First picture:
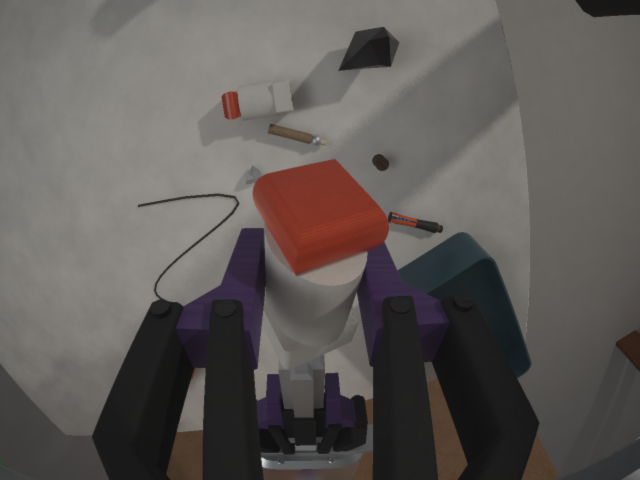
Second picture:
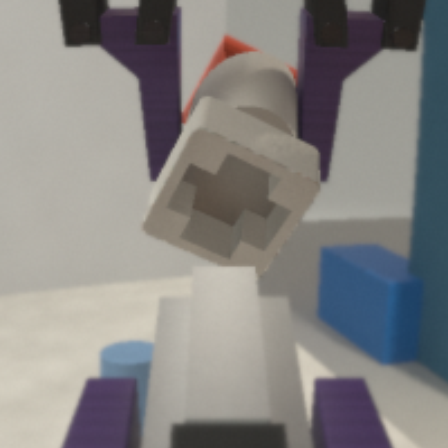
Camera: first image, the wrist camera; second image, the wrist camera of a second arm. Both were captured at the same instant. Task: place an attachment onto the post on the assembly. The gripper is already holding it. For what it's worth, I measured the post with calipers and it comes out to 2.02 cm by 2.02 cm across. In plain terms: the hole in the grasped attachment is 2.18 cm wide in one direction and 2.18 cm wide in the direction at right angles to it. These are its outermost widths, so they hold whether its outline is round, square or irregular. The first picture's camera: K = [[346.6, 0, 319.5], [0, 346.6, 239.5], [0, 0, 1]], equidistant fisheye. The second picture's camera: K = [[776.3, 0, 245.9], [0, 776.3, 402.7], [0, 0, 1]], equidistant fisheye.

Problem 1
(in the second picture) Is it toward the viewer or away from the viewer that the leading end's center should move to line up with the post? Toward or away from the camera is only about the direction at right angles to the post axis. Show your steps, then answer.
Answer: The second picture: leading end at (228, 208), post at (223, 317)
The first picture: leading end at (302, 325), post at (301, 358)
Let g be the gap along the axis, d the offset away from the second picture's camera, and s the offset to the right in the second picture
s ≈ 1.5 mm
In the second picture it looks 21.1 mm out along the axis: 0.49 g - 0.87 d + 0.01 s = 21.1
In the first picture it looks 11.9 mm out along the axis: 0.57 g + 0.82 d - 0.05 s = 11.9
Solving: g = 30.9 mm, d = -6.9 mm
So: Away
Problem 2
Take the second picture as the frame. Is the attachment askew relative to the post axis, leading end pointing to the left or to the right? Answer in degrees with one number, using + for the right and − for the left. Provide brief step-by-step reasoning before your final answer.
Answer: Leading end at (228, 208)
50 mm back along its center line: (243, 103)
If it were straight, that would be at (225, 136)
The difference has a component of 18.2 px to the right
At about 4.02 px/mm, that's 18.2 / 4.02 = 4.5 mm
Its rear end leans asin(4.5 / 50) = 5° that way, so its leading end points to the left
So: -5
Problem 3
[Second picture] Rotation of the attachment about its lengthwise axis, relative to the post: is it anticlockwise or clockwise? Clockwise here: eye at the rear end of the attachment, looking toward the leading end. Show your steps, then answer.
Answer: Across its leading end, its midline runs from (165, 180) to (289, 237)
Matched to the post, that would run from (159, 206) to (298, 212)
So it's rolled about 26° anticlockwise
So: Anticlockwise
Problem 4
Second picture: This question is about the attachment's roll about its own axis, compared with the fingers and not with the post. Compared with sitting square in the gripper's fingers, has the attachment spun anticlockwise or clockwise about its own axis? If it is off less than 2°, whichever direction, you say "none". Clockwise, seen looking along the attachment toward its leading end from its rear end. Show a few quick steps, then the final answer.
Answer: Across its leading end, its midline runs from (165, 180) to (289, 237)
Square in the fingers, that would run from (159, 205) to (298, 212)
So it's rolled about 26° anticlockwise
So: Anticlockwise
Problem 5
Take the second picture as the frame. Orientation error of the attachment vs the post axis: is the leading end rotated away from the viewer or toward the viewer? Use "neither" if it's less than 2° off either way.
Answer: Away
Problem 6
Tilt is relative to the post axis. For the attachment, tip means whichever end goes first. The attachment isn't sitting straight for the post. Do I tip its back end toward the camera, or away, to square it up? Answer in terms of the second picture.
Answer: Away
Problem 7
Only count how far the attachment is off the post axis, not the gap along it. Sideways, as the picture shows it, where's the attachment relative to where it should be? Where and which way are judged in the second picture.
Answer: Too far right
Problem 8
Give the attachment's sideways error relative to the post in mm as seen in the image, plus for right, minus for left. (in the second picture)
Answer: +1.5 mm
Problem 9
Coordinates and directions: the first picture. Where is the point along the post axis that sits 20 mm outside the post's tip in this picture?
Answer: (300, 329)
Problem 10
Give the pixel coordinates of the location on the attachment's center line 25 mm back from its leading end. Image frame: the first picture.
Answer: (308, 284)
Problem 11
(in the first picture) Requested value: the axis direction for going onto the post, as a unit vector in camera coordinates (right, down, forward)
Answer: [-0.01, 0.81, 0.59]
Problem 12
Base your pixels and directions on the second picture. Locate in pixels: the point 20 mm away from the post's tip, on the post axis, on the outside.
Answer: (222, 263)
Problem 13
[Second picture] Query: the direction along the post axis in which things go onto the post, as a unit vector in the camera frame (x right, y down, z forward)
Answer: [0.03, 0.59, -0.81]
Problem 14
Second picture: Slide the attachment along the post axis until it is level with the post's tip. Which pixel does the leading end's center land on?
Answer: (231, 280)
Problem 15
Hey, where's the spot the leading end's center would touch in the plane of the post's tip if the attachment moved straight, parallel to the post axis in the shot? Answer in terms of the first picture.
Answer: (304, 371)
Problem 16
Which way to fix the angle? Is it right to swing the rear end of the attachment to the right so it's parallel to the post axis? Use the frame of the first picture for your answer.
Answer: No
